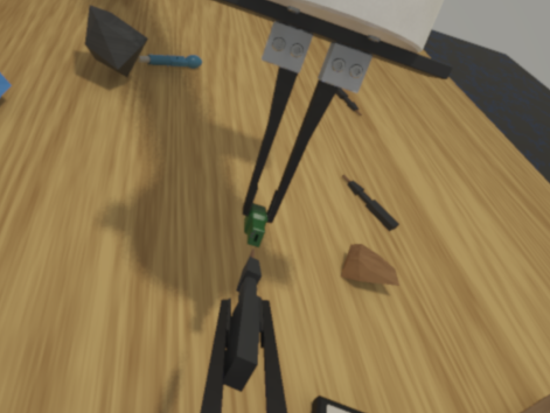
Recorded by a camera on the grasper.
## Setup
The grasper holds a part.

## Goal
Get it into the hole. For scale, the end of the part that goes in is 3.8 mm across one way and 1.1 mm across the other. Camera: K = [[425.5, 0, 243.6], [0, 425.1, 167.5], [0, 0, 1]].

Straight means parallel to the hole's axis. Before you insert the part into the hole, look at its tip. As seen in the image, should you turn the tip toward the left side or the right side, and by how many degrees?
The left side, 3 degrees
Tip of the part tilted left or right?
Right
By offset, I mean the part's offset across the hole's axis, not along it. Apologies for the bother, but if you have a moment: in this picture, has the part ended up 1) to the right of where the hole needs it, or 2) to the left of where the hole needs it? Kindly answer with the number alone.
2
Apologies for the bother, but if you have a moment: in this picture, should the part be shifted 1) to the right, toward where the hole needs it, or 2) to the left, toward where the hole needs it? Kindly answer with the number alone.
1
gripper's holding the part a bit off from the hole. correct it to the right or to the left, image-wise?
to the right
